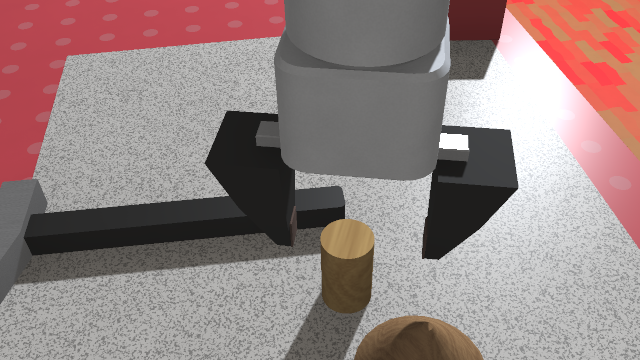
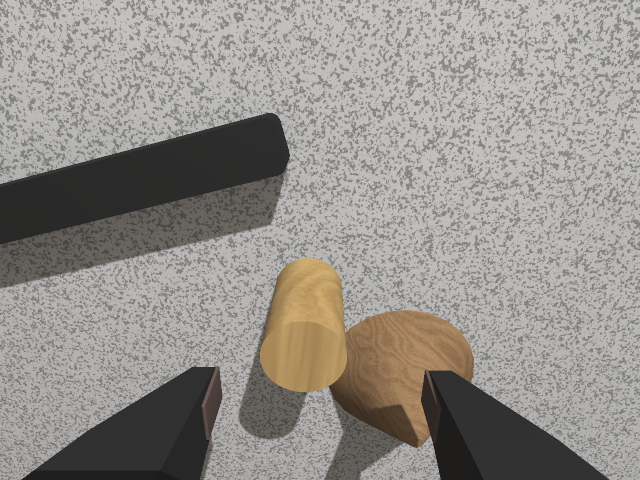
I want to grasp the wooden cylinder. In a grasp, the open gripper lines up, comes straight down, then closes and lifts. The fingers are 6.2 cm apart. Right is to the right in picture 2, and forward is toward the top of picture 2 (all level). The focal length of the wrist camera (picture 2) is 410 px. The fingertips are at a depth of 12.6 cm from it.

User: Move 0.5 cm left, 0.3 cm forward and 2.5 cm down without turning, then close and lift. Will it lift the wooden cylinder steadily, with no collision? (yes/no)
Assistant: yes

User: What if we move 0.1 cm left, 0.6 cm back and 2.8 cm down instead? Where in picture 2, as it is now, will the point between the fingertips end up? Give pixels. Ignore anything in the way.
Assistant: (320, 343)
